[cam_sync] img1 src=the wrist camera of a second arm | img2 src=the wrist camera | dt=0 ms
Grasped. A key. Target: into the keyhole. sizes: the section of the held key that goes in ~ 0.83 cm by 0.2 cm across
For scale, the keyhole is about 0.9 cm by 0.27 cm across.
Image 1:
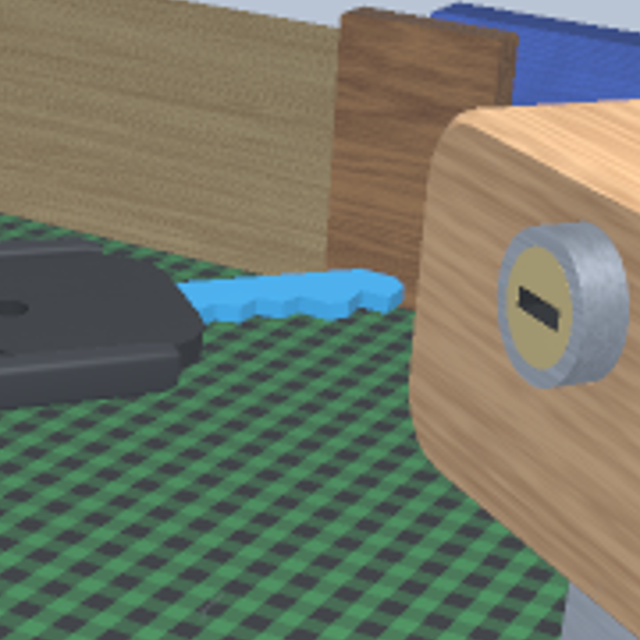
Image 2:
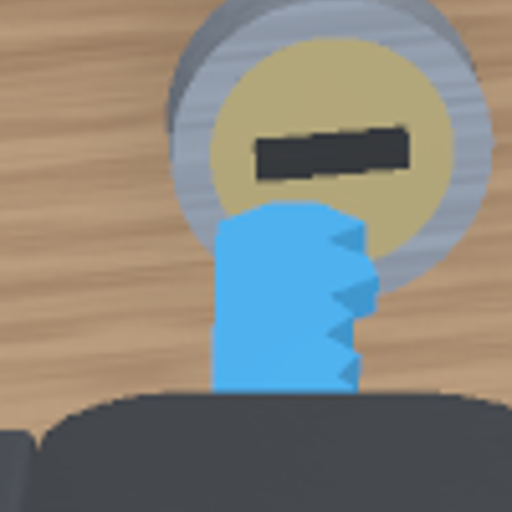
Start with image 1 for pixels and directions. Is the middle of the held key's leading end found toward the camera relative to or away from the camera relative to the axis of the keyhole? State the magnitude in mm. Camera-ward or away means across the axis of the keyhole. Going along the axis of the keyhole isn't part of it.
1.8 mm away
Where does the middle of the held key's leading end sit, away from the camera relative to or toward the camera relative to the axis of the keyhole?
Away
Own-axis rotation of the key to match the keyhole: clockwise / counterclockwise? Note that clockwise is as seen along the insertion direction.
Counterclockwise
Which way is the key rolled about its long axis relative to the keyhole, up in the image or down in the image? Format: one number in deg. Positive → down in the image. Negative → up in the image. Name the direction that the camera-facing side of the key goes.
4.5
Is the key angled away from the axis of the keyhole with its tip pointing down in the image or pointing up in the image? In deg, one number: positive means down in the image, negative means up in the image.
1.3
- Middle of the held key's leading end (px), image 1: (398, 289)
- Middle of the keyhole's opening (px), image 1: (538, 308)
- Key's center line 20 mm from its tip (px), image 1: (235, 303)
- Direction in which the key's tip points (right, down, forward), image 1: [0.91, -0.18, 0.37]
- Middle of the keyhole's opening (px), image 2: (332, 154)
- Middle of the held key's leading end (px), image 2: (294, 219)
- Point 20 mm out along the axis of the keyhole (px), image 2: (360, 281)
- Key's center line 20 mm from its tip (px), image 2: (298, 368)
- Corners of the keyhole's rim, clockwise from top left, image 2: (253, 139), (407, 125), (410, 168), (257, 183)
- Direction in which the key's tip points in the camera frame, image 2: [0.00, -0.41, 0.91]
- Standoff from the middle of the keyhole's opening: 17.5 mm
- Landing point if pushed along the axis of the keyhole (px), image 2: (274, 112)
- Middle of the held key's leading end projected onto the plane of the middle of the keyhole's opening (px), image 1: (527, 276)
